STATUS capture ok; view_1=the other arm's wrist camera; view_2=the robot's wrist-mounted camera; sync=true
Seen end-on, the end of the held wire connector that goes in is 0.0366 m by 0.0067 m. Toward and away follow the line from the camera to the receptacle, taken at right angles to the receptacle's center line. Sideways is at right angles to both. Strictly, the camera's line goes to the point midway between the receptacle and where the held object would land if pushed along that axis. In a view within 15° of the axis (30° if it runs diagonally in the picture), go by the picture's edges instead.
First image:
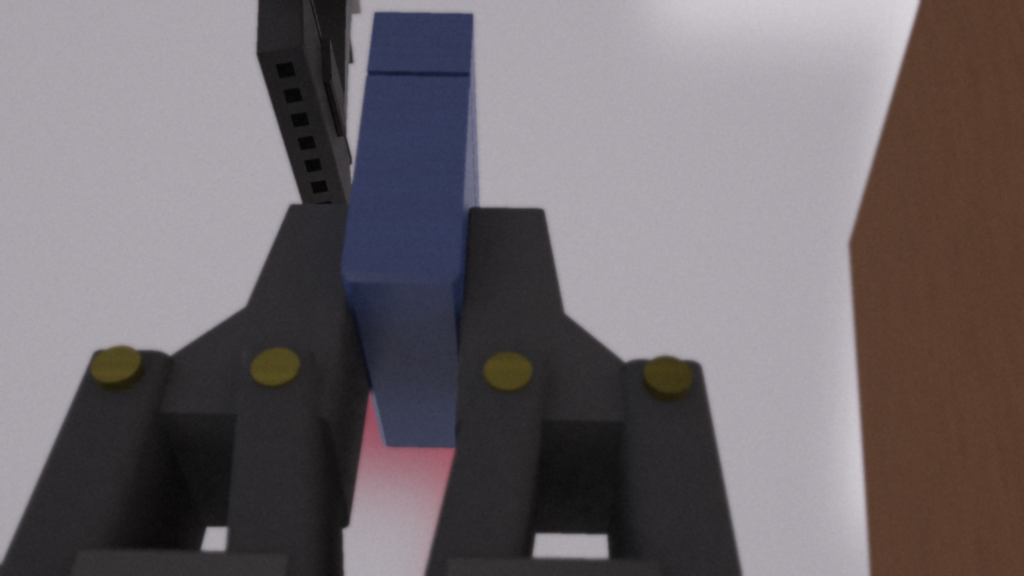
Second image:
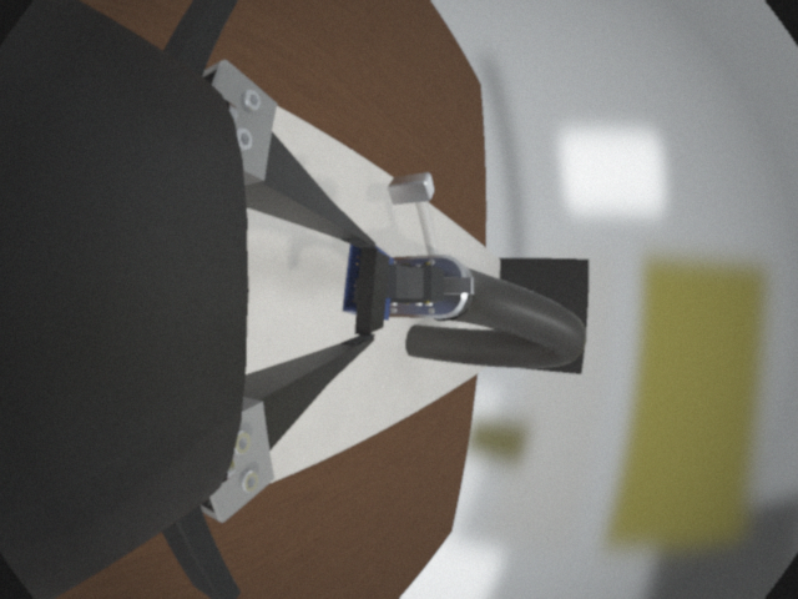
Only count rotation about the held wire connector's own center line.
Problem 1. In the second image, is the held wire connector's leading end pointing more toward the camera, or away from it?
Away
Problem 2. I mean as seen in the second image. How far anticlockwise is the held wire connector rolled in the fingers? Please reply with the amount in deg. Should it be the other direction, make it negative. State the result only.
-5
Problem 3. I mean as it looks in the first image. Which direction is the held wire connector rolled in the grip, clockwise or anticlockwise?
Anticlockwise
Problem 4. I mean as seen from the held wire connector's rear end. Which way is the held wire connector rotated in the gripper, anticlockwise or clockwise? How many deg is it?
Clockwise, 5°
